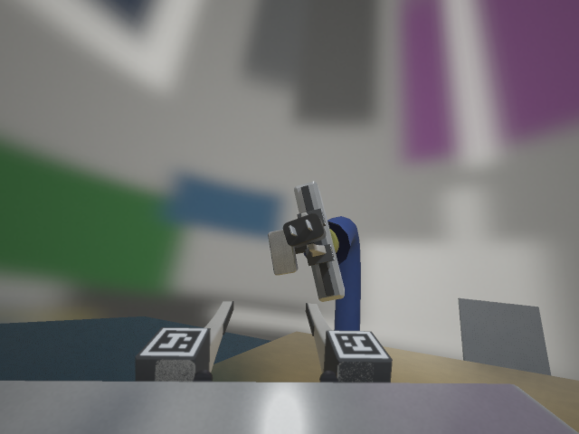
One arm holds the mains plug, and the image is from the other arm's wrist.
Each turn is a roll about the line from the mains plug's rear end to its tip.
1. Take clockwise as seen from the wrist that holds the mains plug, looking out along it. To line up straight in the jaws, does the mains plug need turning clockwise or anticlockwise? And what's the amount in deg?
Anticlockwise, 5.6°
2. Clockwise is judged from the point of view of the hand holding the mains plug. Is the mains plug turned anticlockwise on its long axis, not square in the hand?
No
